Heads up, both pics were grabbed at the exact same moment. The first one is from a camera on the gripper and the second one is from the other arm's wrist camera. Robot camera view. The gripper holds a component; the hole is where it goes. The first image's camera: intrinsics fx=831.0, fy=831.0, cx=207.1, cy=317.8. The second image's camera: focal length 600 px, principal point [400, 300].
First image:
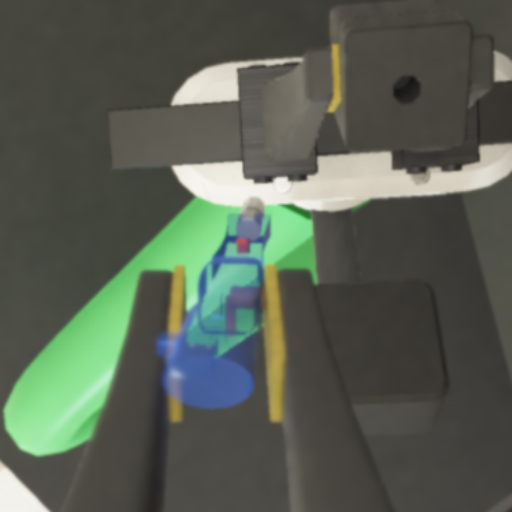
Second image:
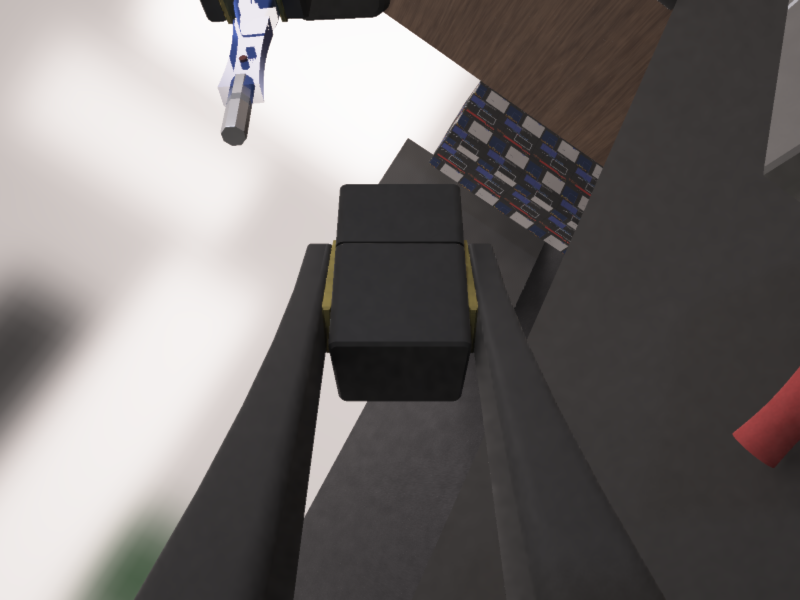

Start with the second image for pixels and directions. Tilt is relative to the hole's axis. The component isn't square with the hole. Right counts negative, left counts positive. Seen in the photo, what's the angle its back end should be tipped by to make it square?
-2°
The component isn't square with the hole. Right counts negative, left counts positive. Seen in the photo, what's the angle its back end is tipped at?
2°
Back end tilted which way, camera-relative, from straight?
Away from the camera.
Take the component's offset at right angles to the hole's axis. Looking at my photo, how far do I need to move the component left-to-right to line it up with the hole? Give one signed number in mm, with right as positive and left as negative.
+25 mm
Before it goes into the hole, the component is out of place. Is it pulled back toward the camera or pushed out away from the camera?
Pulled back
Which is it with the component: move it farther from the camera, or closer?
Move it farther from the camera, 11 mm.
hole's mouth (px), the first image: [407, 89]
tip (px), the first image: [254, 207]
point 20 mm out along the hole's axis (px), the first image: [434, 125]
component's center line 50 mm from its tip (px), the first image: [219, 337]
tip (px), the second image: [233, 136]
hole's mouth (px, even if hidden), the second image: [400, 221]
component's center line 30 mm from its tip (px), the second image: [253, 26]
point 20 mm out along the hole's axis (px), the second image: [400, 133]
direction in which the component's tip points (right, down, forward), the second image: [0.06, 0.78, -0.62]
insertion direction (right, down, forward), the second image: [0.00, 0.84, -0.54]
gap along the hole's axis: 2 mm
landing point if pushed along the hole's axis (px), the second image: [231, 147]
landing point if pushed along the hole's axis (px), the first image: [254, 202]
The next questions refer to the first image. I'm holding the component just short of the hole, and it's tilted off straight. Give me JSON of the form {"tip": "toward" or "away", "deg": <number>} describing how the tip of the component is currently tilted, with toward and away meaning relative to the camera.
{"tip": "away", "deg": 6}
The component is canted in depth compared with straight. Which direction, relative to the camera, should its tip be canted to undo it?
Toward the camera
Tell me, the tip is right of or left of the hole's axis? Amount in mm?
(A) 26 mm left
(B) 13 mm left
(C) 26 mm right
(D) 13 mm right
A
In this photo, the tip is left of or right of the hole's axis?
left
